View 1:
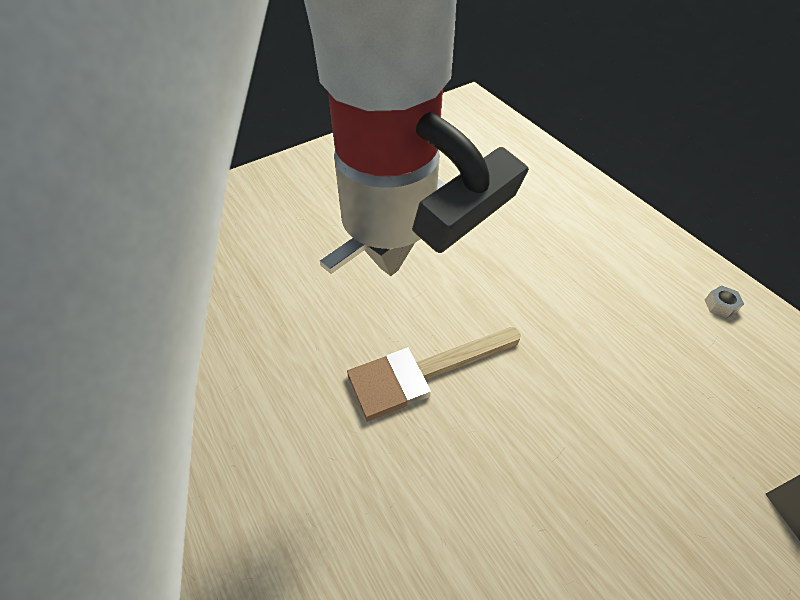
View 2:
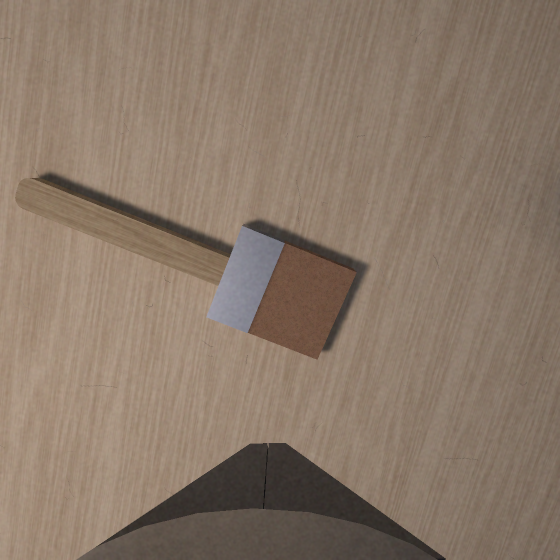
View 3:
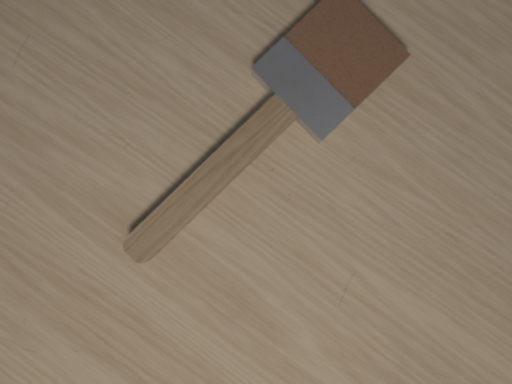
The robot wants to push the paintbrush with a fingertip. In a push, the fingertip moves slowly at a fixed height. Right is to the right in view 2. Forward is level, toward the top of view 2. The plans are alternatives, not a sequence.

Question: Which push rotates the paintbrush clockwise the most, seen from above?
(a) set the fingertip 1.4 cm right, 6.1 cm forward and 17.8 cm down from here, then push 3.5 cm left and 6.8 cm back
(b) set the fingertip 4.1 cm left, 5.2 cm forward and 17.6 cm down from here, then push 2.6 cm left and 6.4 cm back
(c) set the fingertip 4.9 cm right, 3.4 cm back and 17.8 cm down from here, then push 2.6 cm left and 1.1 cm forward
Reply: (a)

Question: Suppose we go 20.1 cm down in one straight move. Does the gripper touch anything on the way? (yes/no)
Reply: yes

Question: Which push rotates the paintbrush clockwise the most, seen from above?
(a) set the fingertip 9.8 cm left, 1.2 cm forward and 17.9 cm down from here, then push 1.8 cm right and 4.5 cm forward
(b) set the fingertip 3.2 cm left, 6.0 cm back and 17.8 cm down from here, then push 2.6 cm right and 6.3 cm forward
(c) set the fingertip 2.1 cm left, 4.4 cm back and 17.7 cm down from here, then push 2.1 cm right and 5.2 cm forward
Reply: (a)

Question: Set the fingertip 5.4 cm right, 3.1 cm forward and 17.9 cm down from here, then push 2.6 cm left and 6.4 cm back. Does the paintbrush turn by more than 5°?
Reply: Yes.

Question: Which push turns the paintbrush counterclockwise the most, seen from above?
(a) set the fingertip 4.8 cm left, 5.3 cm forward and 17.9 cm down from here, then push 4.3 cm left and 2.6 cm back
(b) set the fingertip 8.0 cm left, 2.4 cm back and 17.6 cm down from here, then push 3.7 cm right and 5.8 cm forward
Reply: (a)

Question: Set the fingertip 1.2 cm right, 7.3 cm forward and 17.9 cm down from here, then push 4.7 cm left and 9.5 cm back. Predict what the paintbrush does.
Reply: It slides, and turns clockwise by about 30° (seen from above).

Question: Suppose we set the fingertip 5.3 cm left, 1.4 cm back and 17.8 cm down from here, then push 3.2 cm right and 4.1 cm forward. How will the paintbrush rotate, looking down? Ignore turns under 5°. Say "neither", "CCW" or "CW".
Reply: CW

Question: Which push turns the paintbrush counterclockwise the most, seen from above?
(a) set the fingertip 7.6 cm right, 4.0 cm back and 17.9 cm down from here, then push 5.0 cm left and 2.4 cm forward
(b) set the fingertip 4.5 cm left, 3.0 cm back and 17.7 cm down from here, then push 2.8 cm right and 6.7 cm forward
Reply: (b)

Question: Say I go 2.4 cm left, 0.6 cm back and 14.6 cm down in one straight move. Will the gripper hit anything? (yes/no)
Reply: no

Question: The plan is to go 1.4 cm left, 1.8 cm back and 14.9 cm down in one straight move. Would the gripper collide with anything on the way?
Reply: No

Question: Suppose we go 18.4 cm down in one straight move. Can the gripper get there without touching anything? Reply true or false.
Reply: false
